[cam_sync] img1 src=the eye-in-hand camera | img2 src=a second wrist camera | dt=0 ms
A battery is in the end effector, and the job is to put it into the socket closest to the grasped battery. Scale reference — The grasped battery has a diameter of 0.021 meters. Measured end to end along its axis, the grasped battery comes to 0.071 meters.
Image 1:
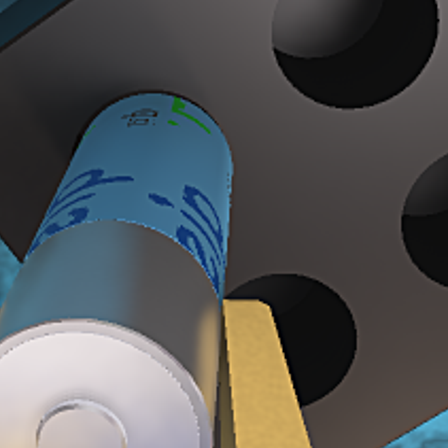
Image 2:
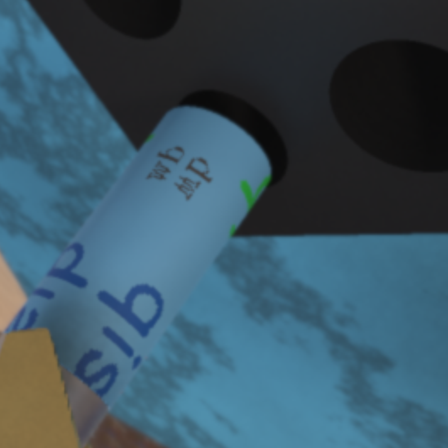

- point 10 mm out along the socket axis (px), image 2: x=197, y=180
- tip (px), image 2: x=216, y=149
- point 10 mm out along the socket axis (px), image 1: x=153, y=190
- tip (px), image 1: x=154, y=167
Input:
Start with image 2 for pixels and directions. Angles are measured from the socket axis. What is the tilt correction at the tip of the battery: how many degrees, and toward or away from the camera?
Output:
6° away from the camera
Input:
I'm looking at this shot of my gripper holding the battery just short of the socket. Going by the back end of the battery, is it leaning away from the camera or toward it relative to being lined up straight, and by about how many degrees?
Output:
Away from the camera, 6°
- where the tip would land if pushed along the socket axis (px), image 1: x=153, y=161
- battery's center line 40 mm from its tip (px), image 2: x=82, y=333
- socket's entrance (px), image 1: x=149, y=167
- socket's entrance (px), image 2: x=229, y=141
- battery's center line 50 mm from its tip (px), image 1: x=111, y=329
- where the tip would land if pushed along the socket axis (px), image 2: x=225, y=138
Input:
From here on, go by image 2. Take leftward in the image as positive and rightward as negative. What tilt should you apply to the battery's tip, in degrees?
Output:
-4°
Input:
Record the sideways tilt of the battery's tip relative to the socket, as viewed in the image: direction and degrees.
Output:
Left, 4°
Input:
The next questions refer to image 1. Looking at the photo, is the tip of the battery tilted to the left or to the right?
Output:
To the right.
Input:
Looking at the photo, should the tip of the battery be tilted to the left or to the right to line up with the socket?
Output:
To the left.
